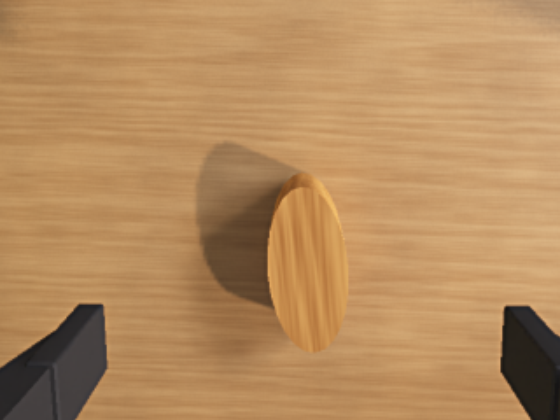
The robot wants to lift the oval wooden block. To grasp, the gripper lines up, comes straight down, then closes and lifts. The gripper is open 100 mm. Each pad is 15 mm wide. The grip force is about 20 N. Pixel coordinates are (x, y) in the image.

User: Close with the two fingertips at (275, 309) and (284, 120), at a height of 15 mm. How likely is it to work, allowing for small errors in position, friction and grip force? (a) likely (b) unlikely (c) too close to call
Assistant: b
